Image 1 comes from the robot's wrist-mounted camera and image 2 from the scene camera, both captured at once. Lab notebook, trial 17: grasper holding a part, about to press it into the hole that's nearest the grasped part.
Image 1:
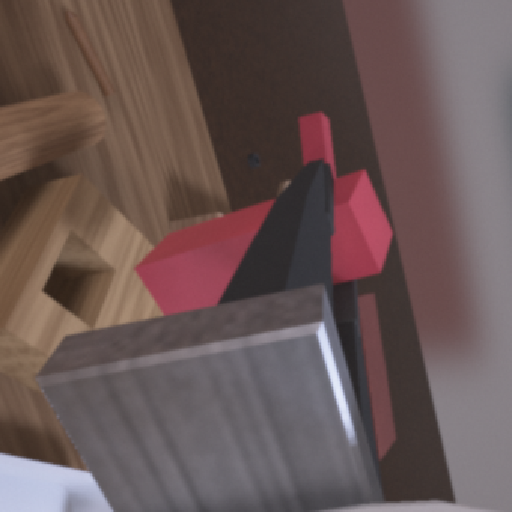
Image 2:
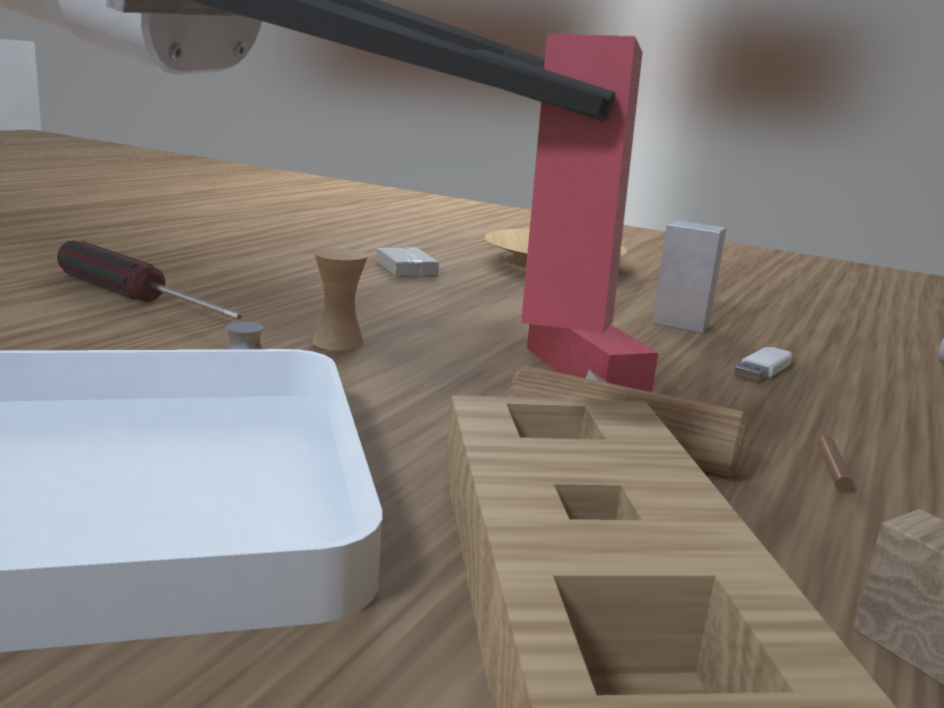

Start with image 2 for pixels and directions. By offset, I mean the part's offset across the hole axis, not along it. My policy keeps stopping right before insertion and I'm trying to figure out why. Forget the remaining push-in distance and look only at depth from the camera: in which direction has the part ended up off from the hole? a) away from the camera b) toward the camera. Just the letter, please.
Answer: b
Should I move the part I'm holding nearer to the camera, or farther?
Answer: I should move it farther.
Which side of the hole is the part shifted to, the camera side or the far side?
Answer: The camera side, 6 mm.
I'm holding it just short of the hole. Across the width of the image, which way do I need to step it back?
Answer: To the left.
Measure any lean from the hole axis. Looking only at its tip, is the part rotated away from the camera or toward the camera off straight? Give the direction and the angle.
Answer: Toward the camera, 8°
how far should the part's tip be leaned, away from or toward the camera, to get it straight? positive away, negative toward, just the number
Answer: +8°
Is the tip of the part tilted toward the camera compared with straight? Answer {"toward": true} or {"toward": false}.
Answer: {"toward": true}
